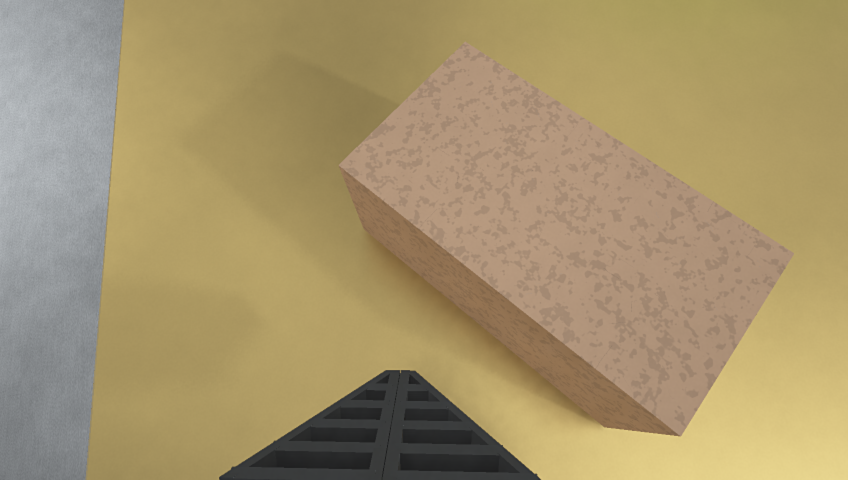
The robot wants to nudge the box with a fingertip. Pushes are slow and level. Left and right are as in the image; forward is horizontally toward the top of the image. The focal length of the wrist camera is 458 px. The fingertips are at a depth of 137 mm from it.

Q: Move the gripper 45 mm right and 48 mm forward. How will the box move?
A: It slides along with almost no turn.

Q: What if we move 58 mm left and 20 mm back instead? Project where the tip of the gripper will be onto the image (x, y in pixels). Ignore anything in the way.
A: (198, 457)

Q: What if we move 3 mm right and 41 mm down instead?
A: (415, 388)
